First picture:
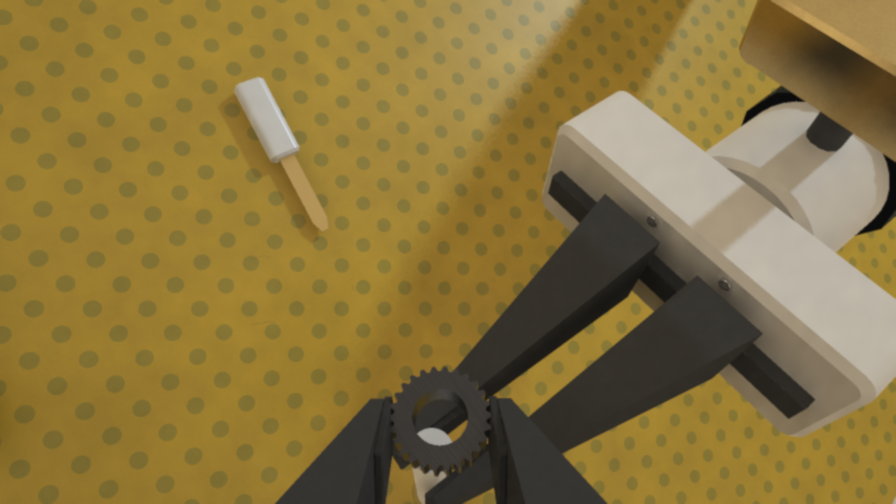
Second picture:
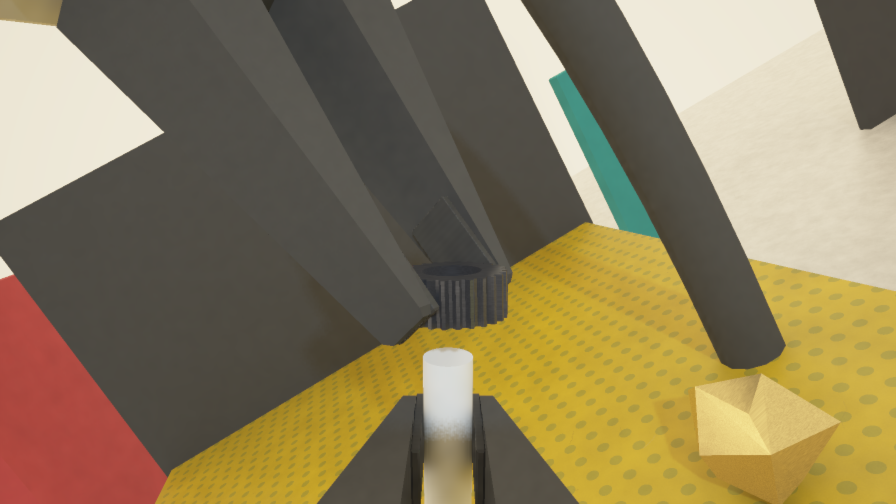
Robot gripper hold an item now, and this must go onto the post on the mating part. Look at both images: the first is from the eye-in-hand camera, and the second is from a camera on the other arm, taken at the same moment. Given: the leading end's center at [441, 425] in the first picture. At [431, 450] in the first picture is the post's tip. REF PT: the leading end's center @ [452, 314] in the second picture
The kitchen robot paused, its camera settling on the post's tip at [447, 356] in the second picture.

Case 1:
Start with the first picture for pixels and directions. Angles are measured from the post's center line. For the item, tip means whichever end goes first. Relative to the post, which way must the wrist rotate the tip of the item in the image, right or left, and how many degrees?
Left, 2 degrees

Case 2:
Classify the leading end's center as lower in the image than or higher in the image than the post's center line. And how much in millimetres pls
3.8 mm higher

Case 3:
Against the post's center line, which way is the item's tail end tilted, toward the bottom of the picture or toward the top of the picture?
down
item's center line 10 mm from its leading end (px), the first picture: [440, 417]
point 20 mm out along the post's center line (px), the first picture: [430, 432]
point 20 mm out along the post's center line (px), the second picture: [448, 282]
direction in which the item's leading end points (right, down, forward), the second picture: [0.03, 0.99, 0.15]
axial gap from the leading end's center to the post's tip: 12.9 mm
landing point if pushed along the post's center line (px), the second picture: [452, 363]
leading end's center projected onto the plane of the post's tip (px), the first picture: [441, 437]

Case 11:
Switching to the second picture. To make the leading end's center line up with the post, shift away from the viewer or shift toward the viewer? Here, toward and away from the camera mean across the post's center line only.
away

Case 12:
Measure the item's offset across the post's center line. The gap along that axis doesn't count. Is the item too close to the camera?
Yes.

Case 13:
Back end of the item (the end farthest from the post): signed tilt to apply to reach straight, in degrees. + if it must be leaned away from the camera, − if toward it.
-4°
